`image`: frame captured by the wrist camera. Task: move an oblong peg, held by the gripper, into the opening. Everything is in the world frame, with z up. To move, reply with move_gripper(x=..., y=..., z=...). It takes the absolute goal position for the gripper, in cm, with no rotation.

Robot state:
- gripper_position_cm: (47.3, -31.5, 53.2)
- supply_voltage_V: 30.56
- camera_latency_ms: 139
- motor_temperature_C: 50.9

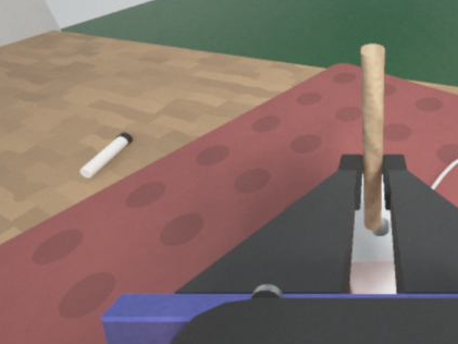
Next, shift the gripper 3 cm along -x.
move_gripper(x=44.3, y=-31.5, z=53.2)

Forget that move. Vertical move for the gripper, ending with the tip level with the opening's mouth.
move_gripper(x=47.3, y=-31.5, z=52.5)

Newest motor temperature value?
50.9 C
